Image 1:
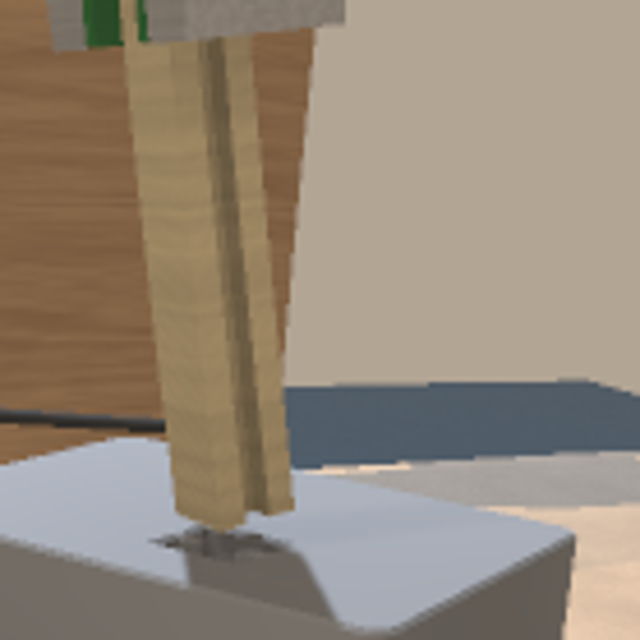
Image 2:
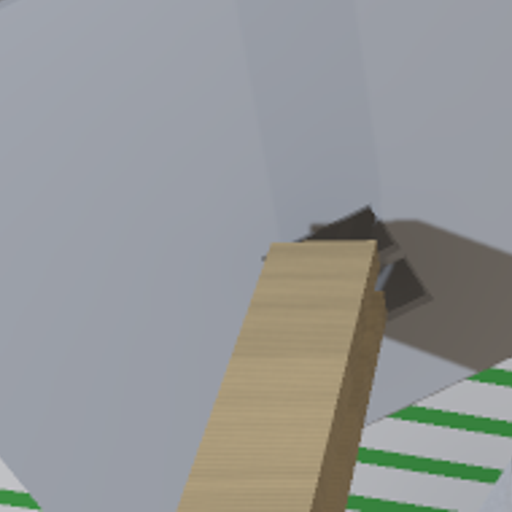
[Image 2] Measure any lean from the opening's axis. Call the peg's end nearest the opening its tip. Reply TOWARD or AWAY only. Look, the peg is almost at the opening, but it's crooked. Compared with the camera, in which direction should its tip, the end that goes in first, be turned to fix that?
AWAY

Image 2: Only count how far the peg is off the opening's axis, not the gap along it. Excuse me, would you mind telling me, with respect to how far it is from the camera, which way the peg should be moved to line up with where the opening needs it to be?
Farther from the camera

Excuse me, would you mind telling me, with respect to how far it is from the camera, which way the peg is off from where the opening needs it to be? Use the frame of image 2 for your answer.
Too near the camera

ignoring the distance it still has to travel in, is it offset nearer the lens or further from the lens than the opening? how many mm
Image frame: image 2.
nearer the lens, 2.0 mm

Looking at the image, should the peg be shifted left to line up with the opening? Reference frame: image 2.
No

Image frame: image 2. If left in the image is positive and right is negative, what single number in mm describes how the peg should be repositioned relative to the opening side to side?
-1.9 mm

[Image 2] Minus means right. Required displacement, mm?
-1.9 mm

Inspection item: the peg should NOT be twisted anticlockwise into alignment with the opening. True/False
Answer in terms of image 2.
False

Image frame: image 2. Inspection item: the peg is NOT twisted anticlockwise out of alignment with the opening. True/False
True
